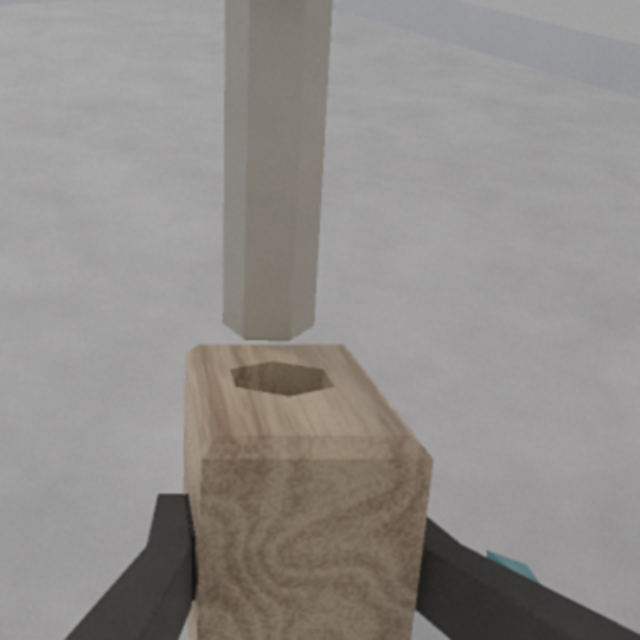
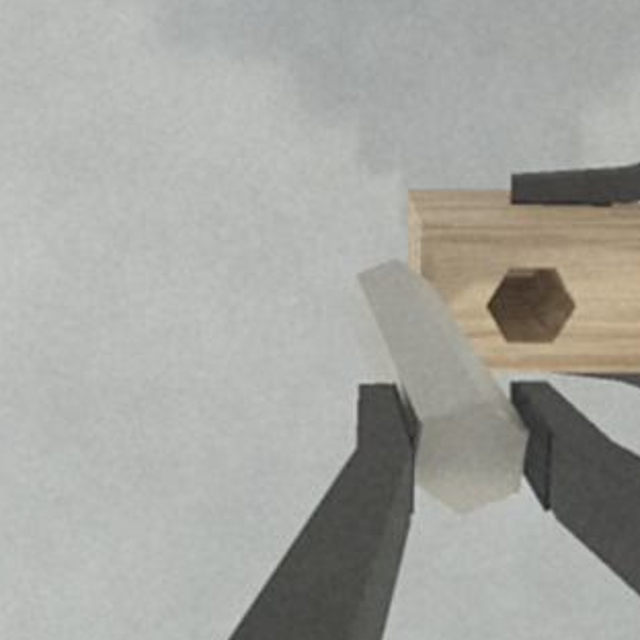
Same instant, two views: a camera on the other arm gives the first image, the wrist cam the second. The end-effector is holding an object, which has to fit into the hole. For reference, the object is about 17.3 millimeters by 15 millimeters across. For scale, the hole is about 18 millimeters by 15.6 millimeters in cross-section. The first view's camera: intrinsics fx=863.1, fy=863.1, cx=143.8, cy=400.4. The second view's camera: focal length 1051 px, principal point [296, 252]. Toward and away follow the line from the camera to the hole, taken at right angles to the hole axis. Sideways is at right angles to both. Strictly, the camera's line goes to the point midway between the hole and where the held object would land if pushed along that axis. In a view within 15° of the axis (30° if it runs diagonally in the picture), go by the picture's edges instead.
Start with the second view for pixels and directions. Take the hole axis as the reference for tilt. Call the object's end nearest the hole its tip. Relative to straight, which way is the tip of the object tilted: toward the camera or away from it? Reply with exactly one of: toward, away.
toward
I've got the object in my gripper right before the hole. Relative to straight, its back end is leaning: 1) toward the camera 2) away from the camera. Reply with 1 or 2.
2
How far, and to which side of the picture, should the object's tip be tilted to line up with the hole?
4° to the right
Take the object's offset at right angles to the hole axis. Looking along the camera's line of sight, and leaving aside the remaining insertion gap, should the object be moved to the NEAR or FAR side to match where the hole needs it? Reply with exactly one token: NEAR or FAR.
FAR
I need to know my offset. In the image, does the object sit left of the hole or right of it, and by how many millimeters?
Left of it, 24.9 mm
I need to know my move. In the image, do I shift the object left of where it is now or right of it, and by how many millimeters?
Right of it, 24.9 mm
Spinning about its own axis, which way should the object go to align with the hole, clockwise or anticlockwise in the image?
It should go clockwise.
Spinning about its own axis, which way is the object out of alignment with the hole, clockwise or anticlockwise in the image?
It's out anticlockwise.
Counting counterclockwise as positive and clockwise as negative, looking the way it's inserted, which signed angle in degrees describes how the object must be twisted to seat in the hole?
-21°
